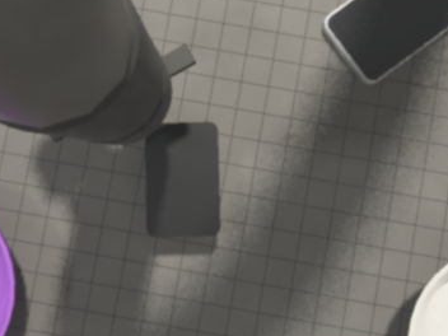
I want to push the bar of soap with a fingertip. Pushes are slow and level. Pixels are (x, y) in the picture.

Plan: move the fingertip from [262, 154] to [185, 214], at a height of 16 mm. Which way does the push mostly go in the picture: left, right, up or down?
left

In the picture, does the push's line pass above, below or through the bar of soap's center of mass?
Below it

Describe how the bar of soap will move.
It slides, and turns clockwise by about 35° (seen from above).
